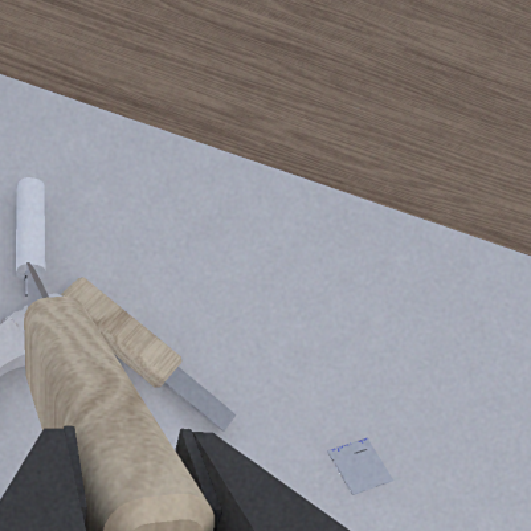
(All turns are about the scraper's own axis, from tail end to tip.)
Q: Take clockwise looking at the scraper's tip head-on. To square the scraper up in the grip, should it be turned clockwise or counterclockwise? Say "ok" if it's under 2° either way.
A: Counterclockwise
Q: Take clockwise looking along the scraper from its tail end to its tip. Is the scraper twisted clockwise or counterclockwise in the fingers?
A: Counterclockwise
